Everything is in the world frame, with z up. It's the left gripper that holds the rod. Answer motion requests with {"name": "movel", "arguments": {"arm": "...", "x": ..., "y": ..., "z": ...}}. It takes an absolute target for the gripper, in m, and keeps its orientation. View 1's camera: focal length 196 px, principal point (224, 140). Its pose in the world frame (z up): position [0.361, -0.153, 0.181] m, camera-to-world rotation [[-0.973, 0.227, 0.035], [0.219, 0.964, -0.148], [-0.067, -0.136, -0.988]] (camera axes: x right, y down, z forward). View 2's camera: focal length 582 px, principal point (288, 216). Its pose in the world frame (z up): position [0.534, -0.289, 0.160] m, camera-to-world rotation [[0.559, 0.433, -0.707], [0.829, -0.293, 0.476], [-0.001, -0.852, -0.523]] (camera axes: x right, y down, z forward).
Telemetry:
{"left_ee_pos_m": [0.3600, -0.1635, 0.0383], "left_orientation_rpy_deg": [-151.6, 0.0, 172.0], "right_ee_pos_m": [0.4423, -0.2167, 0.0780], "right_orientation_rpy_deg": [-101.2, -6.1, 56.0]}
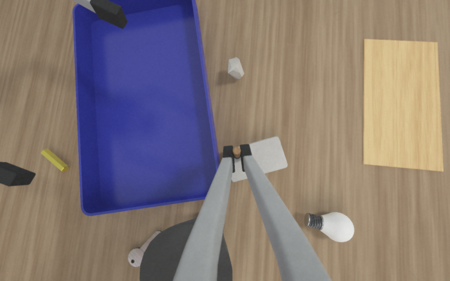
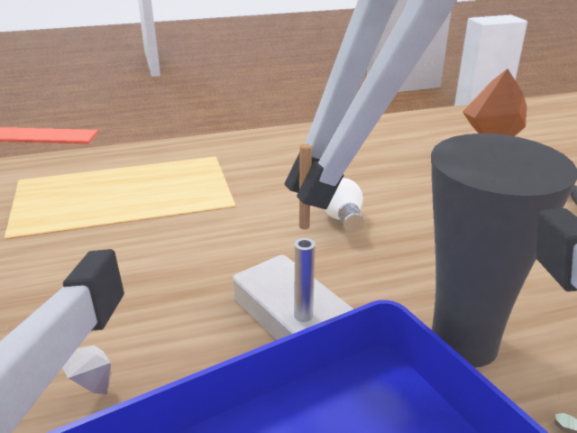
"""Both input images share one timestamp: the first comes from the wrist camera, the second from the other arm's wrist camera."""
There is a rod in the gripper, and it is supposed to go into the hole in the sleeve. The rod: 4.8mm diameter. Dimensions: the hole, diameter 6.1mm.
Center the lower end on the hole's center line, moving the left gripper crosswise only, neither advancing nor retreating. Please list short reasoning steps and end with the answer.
Now at [0.3600, -0.1635, 0.0383]
Move by [0.0002, 0.0002, 0.0000]
x: 0.3600 + 0.0002 = 0.3602
y: -0.1635 + 0.0002 = -0.1633
z: 0.0383 + 0.0000 = 0.0383
Answer: {"name": "movel", "arguments": {"arm": "left", "x": 0.3602, "y": -0.1633, "z": 0.0383}}
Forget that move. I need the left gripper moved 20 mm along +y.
{"name": "movel", "arguments": {"arm": "left", "x": 0.3600, "y": -0.1435, "z": 0.0383}}
